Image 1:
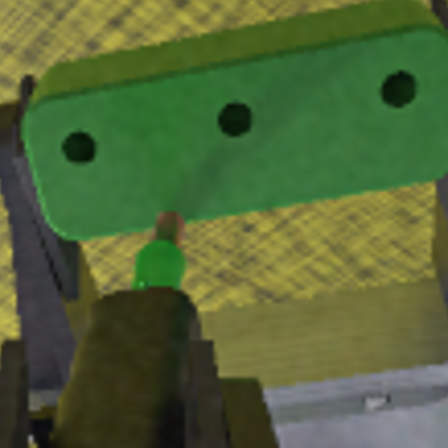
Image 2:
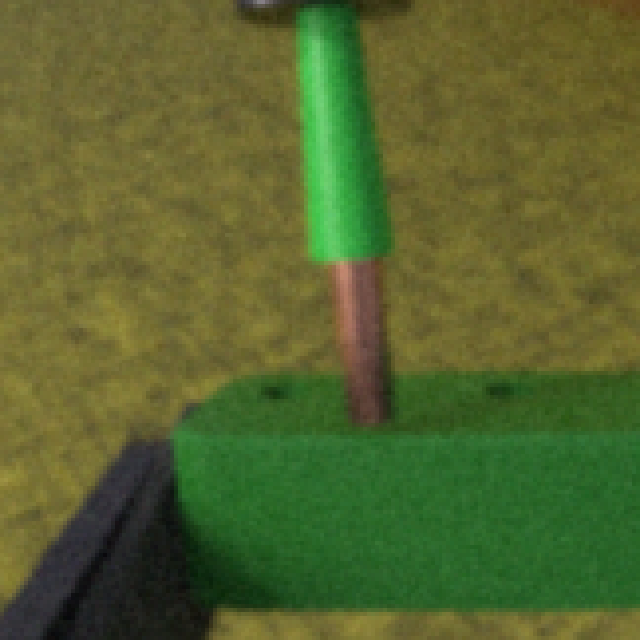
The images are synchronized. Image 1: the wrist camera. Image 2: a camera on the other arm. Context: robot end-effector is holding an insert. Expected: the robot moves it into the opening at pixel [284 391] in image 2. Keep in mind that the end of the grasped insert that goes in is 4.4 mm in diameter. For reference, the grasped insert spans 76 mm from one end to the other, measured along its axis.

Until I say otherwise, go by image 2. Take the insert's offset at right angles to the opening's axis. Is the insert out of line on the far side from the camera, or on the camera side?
On the camera side, 15.1 mm.

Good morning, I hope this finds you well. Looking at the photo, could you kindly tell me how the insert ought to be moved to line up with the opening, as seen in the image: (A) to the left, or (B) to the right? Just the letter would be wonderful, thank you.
A

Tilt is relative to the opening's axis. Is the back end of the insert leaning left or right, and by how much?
Left, 3°

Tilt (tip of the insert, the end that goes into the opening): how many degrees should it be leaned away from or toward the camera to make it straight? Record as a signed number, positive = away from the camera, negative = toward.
4°

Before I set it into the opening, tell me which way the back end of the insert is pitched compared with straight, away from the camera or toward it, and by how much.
Away from the camera by 4°

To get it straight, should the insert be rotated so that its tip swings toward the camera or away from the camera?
Away from the camera
